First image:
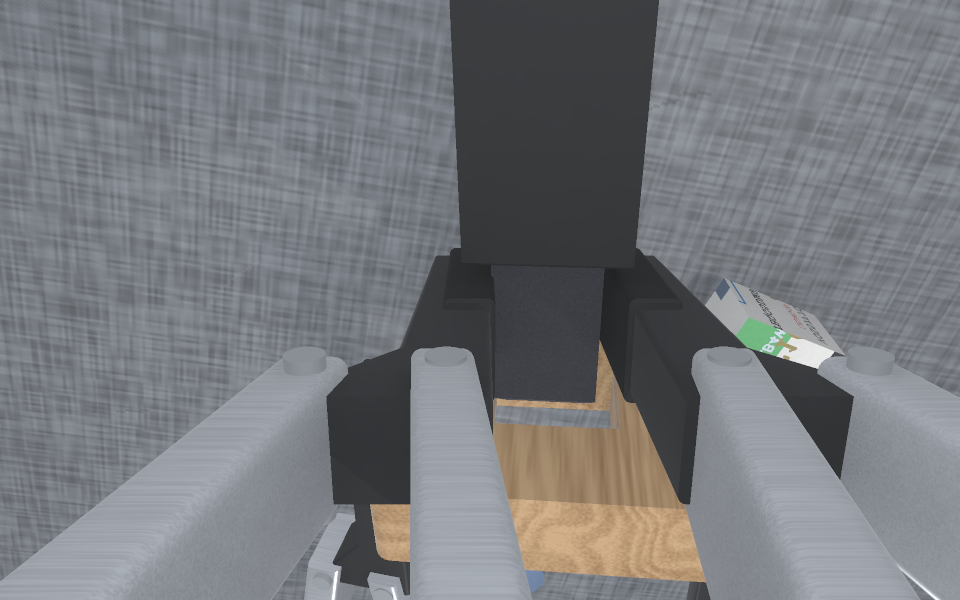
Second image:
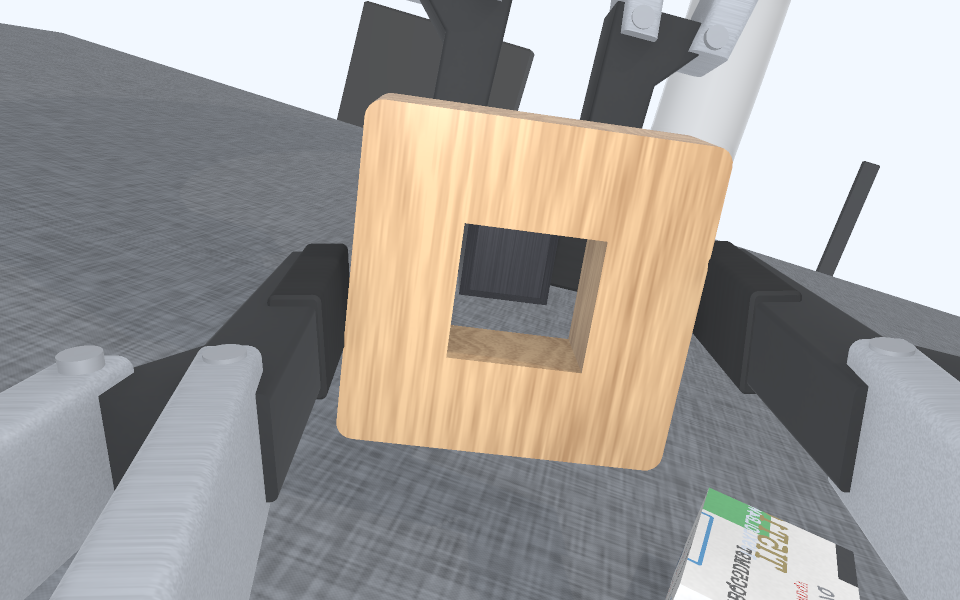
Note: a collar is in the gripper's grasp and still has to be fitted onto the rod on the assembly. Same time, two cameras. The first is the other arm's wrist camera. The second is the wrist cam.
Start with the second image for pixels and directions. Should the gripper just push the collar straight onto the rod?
Yes. It's lined up and straight, so slide it straight on.
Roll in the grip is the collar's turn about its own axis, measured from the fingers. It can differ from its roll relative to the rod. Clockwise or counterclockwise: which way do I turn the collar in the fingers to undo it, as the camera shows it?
counterclockwise
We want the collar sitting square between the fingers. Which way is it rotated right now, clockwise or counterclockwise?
Right now it's rotated clockwise, by 7.9°.
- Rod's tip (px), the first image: (545, 377)
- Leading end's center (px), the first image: (553, 382)
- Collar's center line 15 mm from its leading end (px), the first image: (551, 443)
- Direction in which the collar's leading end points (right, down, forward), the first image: [-0.03, -0.84, -0.54]
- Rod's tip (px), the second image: (510, 260)
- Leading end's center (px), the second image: (517, 273)
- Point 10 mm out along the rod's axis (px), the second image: (514, 275)
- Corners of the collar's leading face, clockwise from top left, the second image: (376, 90), (704, 137), (638, 429), (347, 396)
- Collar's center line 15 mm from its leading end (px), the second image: (524, 298)
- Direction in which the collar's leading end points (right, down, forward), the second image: [-0.03, -0.32, 0.95]
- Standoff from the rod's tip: 2.5 mm
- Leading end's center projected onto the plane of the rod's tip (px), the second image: (516, 269)
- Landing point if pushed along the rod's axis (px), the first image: (553, 371)
